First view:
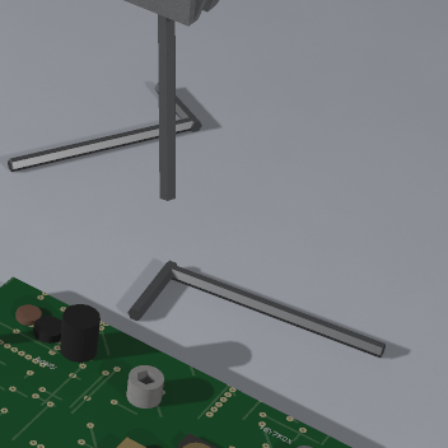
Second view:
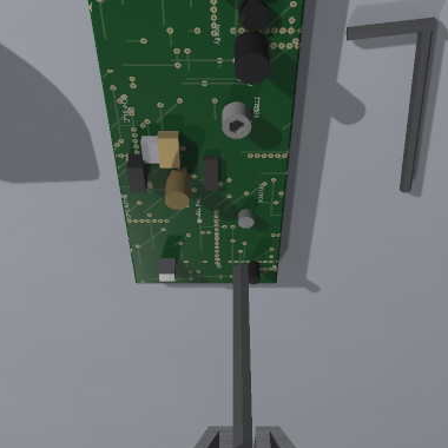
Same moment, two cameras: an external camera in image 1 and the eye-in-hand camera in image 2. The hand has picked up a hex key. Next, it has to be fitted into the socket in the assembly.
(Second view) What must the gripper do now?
Swing the hex key's rear end 6.4 deg away from the camera, pivoting on its tip. Then push it straight in.
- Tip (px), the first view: (167, 196)
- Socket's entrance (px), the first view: (146, 377)
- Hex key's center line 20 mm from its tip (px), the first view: (167, 97)
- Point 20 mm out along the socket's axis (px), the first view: (156, 296)
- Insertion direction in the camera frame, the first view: [-0.05, 0.82, 0.58]
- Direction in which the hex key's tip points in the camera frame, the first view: [0.04, 0.85, 0.53]
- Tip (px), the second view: (240, 269)
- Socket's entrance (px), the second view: (236, 126)
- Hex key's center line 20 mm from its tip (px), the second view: (241, 356)
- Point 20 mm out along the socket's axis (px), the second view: (238, 186)
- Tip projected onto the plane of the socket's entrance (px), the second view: (237, 126)
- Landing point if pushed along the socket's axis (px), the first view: (146, 376)
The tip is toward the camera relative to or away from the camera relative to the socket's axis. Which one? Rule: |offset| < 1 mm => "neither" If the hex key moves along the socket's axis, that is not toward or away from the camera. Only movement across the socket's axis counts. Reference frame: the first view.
neither
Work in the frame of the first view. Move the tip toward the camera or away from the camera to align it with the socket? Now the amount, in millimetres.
0 mm
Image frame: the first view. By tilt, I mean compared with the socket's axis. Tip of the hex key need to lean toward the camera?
No
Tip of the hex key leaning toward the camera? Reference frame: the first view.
Yes
